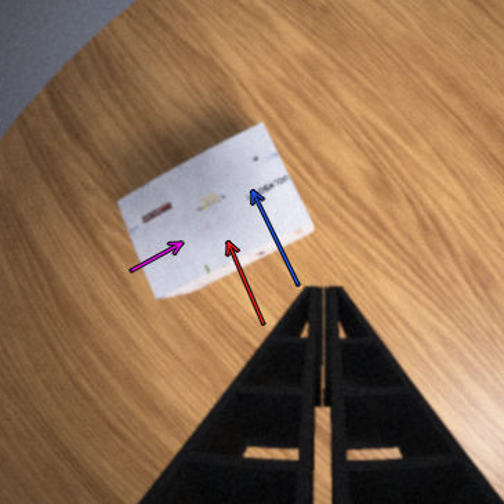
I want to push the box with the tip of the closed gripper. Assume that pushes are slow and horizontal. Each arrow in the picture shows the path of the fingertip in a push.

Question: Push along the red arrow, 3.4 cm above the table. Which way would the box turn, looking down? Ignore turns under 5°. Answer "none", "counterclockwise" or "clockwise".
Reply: none
